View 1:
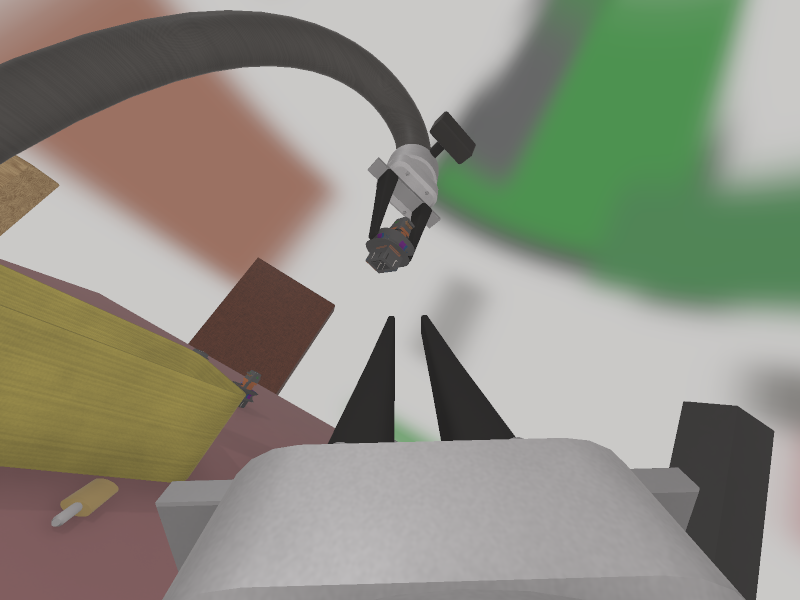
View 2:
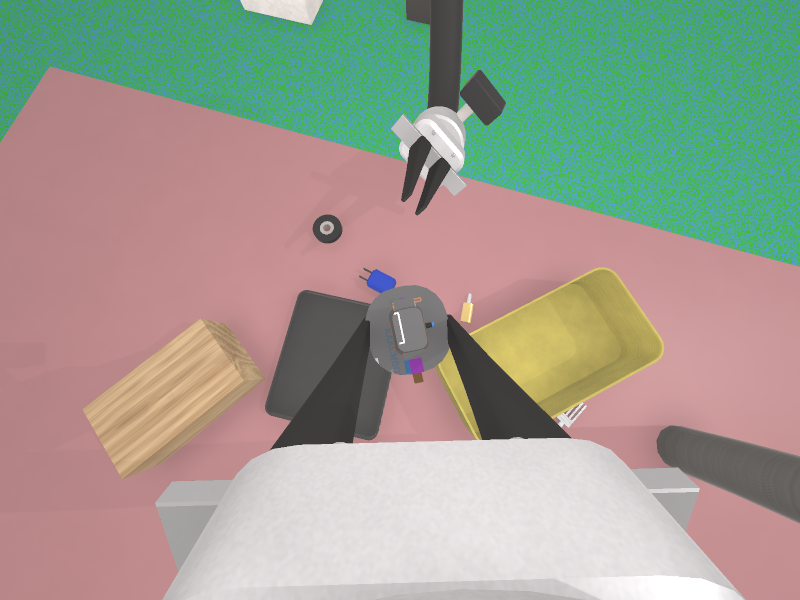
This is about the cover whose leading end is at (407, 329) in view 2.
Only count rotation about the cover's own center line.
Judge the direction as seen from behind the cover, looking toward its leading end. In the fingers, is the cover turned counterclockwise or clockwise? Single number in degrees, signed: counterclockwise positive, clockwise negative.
10.3
